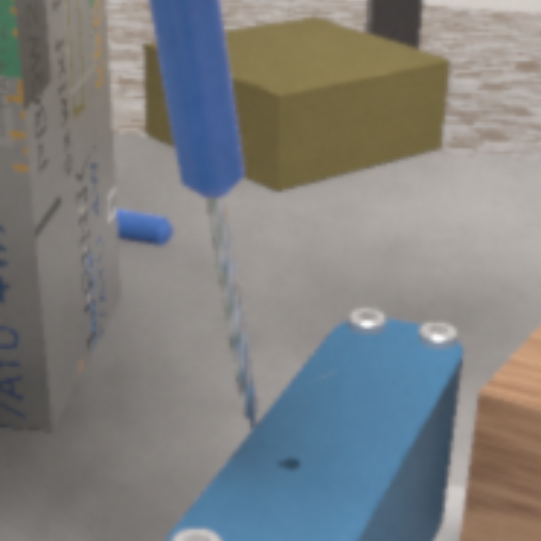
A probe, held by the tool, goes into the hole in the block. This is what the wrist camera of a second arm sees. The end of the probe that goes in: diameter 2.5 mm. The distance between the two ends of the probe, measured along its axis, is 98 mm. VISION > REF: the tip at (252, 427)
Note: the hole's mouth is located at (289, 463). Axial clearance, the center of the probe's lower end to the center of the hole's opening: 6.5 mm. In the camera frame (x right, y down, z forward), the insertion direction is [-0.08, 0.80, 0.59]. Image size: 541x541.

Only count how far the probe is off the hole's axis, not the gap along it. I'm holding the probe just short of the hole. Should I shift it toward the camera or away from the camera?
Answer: I should shift it away from the camera.
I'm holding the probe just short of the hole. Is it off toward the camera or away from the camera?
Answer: It's off toward the camera.
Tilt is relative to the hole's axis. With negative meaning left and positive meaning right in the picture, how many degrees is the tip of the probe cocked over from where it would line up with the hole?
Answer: 8°
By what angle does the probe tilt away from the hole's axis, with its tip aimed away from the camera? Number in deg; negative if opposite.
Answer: 8
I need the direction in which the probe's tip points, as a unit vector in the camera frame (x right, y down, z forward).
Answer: [0.05, 0.71, 0.70]
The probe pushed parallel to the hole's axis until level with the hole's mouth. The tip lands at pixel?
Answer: (251, 466)
